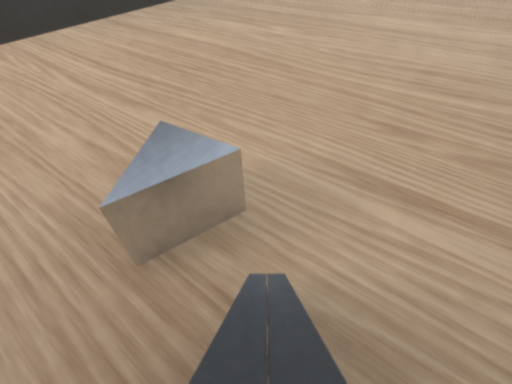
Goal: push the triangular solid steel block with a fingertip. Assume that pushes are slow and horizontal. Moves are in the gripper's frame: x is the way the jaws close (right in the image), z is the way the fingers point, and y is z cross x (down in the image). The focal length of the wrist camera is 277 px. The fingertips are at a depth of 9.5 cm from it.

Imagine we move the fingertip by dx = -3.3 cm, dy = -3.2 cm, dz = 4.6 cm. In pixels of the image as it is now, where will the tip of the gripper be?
(199, 174)

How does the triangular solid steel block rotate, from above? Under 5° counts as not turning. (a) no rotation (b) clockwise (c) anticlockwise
c
